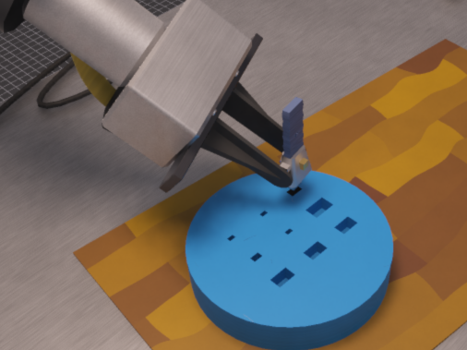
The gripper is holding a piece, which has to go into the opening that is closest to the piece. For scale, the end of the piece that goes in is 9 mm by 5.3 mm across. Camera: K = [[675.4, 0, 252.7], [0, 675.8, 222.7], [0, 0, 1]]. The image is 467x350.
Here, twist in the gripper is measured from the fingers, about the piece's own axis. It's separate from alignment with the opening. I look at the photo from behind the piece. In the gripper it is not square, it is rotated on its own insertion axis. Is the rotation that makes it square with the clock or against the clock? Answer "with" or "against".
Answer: against
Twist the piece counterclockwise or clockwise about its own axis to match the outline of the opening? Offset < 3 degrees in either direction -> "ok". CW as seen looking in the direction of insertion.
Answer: Clockwise
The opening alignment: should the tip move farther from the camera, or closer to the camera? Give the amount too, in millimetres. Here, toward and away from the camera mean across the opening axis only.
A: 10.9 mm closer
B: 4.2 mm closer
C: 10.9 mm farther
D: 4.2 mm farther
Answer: D
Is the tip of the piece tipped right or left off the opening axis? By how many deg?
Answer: 0 degrees
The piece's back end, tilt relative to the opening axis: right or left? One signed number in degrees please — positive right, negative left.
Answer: 0
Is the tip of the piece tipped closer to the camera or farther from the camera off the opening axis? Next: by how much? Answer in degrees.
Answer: 1 degree farther
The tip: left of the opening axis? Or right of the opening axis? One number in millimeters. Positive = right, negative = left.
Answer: +0.1
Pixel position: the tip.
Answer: [294, 185]
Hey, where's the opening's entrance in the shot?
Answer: [294, 190]
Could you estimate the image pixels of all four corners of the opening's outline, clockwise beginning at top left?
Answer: [286, 192], [295, 184], [302, 189], [292, 196]
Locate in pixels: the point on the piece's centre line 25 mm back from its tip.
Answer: [293, 157]
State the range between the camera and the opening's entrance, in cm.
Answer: 46.4 cm
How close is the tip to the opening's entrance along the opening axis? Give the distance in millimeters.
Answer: 9.3 mm
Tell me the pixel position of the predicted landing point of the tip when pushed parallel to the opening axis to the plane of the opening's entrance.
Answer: [294, 195]
